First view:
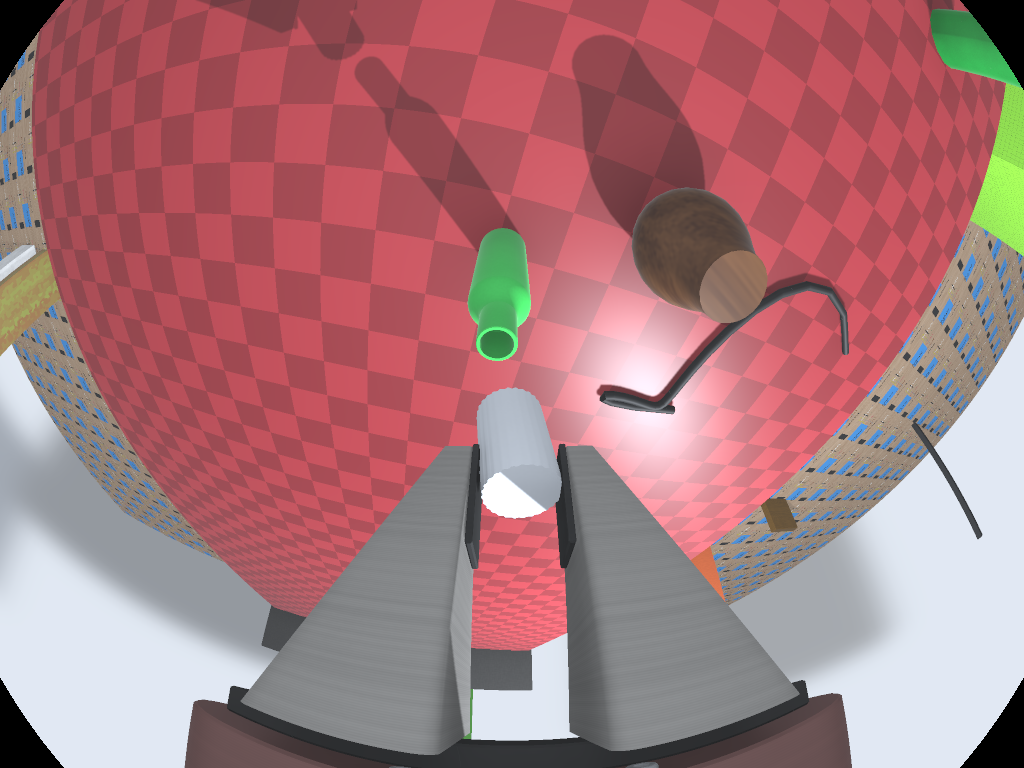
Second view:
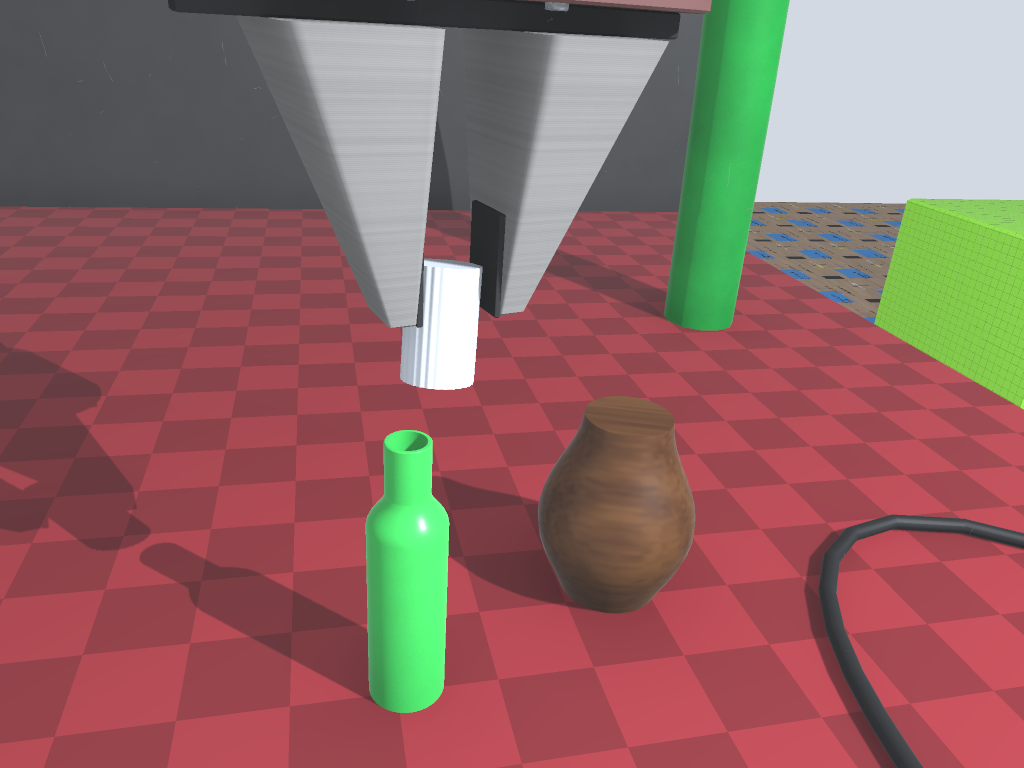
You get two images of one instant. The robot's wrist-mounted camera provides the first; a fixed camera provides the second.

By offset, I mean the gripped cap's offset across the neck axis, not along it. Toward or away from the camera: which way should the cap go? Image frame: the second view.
Away from the camera
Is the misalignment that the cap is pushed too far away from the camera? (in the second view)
No
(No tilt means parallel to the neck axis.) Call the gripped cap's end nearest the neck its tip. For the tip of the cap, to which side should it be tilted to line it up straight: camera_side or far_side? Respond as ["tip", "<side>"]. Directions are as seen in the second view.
["tip", "far_side"]
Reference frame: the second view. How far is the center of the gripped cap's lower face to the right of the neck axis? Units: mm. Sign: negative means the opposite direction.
7.4
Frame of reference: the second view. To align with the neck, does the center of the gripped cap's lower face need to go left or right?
Left
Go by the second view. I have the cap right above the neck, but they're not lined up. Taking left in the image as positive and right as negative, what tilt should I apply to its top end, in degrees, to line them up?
3°
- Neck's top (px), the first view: (496, 344)
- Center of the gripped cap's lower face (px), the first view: (509, 414)
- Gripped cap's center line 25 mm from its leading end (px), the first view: (520, 478)
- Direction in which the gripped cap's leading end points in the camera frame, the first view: [-0.11, -0.53, 0.84]
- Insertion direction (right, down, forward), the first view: [0.00, -0.65, 0.76]
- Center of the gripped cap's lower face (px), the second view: (436, 379)
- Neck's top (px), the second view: (408, 441)
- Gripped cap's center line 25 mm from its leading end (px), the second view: (443, 282)
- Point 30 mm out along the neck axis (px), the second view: (408, 339)
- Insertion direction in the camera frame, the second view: [-0.06, 0.91, 0.42]
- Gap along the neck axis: 22.0 mm
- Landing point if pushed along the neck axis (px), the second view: (435, 454)
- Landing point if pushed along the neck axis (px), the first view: (509, 367)
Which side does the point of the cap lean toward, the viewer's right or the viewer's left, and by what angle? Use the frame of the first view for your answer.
The viewer's left, 6°
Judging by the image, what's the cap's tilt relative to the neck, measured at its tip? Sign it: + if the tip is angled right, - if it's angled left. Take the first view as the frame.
-6°
